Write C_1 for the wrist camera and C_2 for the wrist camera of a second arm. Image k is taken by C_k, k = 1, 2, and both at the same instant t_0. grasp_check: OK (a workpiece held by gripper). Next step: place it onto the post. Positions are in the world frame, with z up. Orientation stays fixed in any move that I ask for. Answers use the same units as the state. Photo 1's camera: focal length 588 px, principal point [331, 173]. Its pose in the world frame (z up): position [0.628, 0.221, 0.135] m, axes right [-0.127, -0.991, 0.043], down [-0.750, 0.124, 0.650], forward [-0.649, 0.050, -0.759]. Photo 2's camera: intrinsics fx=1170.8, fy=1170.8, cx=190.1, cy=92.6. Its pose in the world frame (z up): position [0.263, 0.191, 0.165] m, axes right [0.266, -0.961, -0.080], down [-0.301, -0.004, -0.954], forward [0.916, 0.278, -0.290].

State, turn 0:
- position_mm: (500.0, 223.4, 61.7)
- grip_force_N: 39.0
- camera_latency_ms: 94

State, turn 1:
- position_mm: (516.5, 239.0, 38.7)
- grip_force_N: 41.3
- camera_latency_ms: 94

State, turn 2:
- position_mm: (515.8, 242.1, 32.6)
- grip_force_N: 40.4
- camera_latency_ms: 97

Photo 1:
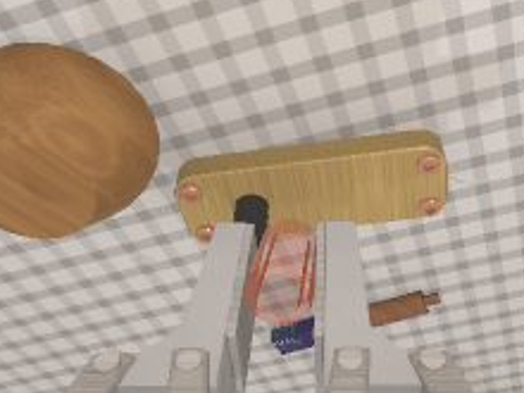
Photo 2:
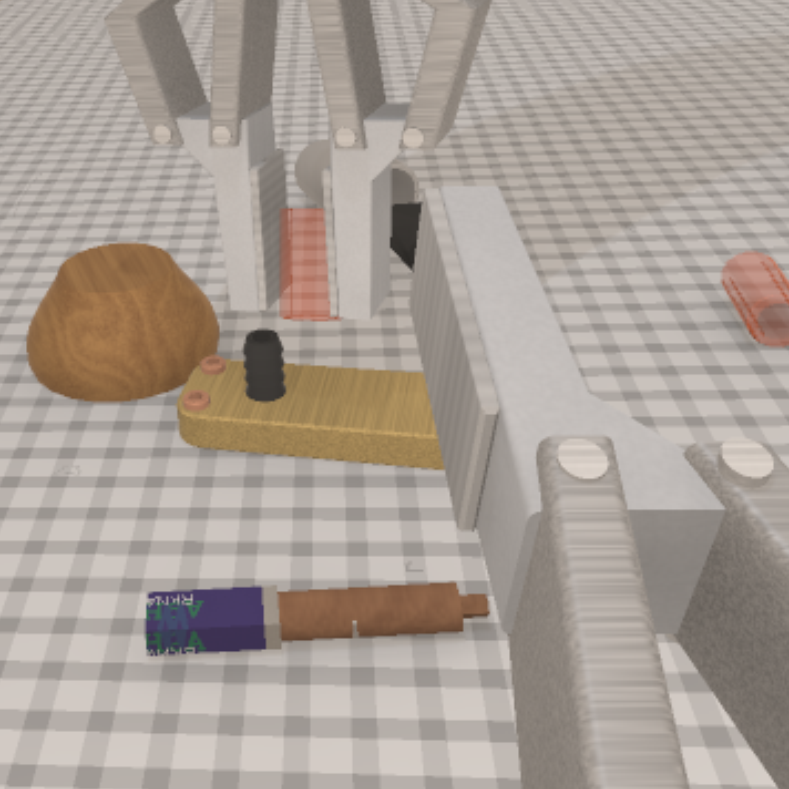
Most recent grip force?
40.4 N
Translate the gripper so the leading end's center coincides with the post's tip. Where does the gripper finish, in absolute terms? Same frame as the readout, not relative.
(513.3, 254.2, 28.1)
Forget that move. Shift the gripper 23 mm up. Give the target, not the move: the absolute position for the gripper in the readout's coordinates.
(515.8, 242.1, 55.6)
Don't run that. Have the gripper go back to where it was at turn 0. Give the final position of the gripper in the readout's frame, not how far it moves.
(500.0, 223.4, 61.7)
